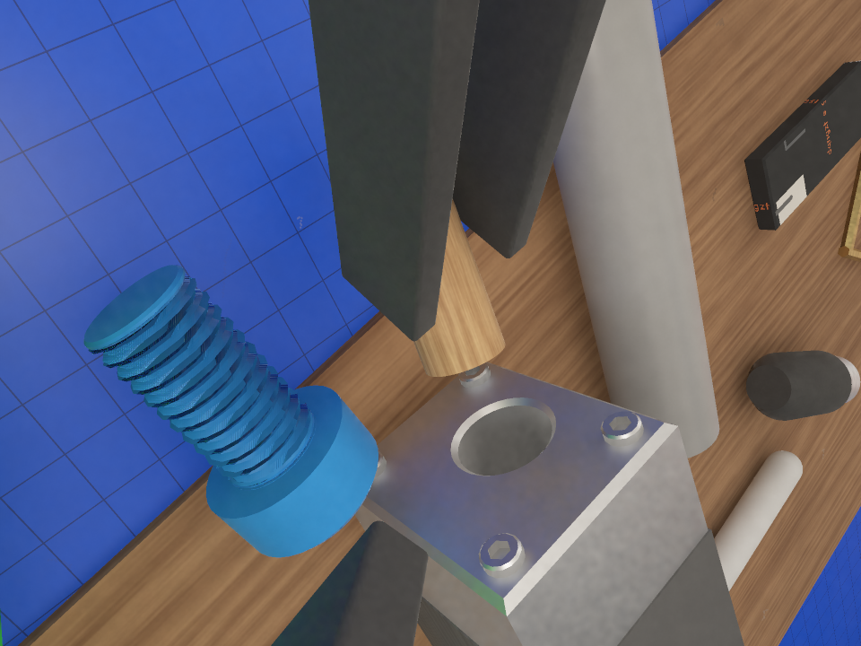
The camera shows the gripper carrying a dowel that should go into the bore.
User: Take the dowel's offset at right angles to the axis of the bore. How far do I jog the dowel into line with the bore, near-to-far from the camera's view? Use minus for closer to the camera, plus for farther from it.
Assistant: -3.3 mm

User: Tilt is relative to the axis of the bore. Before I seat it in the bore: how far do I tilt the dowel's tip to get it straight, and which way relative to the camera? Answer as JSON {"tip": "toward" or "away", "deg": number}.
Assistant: {"tip": "away", "deg": 14.2}
